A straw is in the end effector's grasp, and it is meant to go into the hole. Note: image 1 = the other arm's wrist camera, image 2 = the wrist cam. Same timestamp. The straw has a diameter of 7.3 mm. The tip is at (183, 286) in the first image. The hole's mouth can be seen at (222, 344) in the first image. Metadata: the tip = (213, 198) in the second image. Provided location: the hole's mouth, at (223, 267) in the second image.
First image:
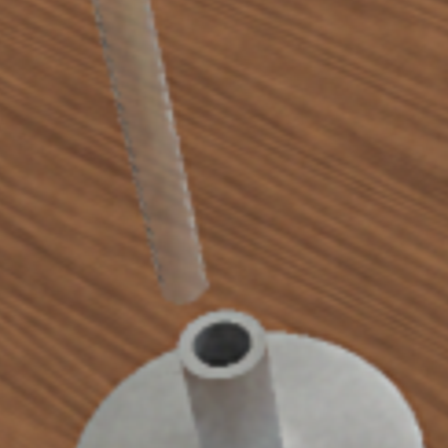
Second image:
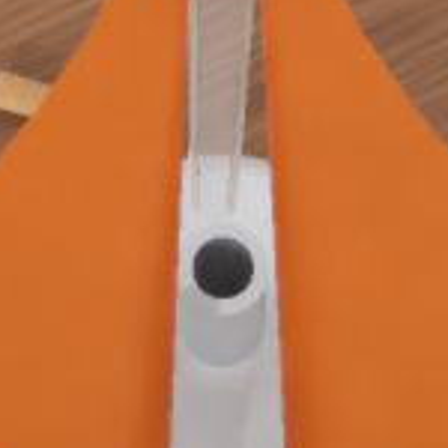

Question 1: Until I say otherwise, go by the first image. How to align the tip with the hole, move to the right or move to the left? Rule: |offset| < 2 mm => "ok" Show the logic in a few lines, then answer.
Tip at (183, 286), hole at (222, 344)
Gap along the axis ≈ 18.0 mm
Pushed straight in, it lands at (199, 360)
Its miss has a component of 25.8 px to the left
Scale that way ≈ 6.2 px/mm
Offset = 25.8 / 6.2 = 4.2 mm
Answer: right

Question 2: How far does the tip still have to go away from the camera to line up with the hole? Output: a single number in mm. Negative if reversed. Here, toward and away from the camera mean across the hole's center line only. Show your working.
The first image: tip at (183, 286), hole at (222, 344)
The second image: tip at (213, 198), hole at (223, 267)
Let g be the gap along the axis, d the offset away from the first image's camera, and s the offset to the right in the first image
s ≈ -4.2 mm
In the first image it looks 9.8 mm out along the axis: 0.65 g + 0.76 d + 0.01 s = 9.8
In the second image it looks -1.6 mm across the axis (right is positive): 0.98 d - 0.18 s = -1.6
Solving: g = 18.0 mm, d = -2.4 mm
Answer: 2.4

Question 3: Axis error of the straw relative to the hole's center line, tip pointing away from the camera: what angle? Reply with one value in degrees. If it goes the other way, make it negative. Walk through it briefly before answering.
If it were straight, the straw would be seen about 43° from end-on
It's seen about 44° from end-on
Its tail end leans 44 - 43 = 1° further from the camera, so its tip points nearer to the camera
Answer: -1
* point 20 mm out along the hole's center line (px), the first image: (206, 260)
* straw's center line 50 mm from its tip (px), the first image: (126, 27)
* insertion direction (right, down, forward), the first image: [0.10, 0.65, 0.75]
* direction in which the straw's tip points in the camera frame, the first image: [0.11, 0.66, 0.75]
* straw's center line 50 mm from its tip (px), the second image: (219, 51)
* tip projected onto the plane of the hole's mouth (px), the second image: (213, 238)

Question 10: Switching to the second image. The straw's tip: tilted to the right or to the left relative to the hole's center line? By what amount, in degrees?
left, 1°

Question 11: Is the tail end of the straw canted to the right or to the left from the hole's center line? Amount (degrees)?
right, 1°
